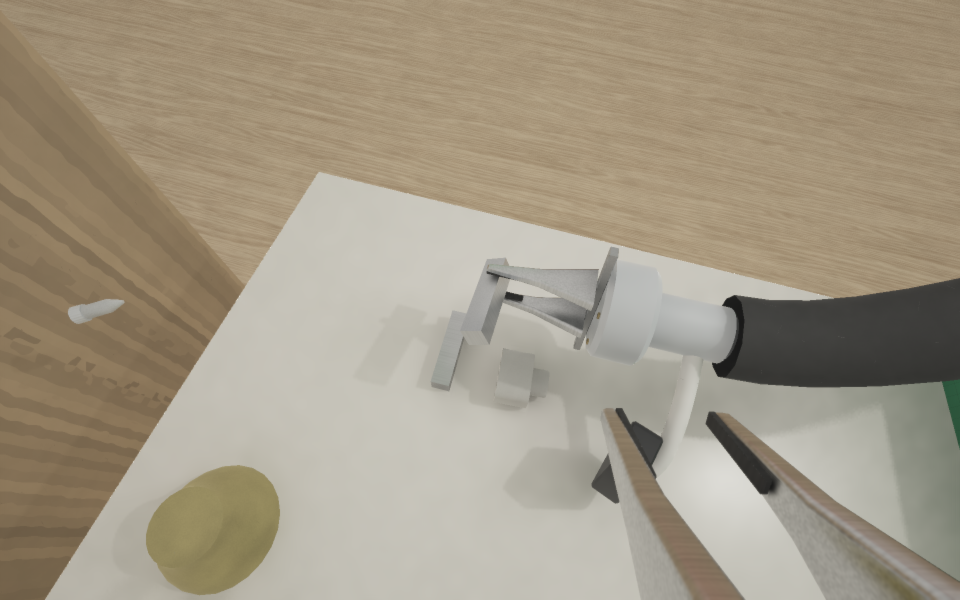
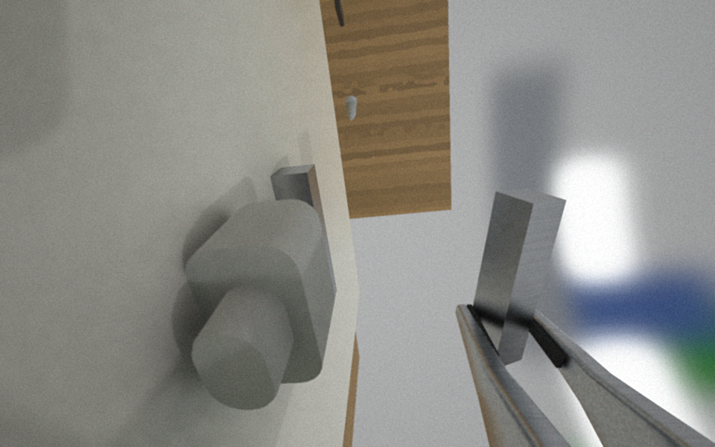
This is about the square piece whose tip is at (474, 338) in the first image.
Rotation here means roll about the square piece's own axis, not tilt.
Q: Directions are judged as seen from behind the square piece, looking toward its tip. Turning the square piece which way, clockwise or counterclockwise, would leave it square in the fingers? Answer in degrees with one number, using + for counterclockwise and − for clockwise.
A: +24
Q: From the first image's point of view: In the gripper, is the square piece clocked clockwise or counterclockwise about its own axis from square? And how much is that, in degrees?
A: 24° counterclockwise
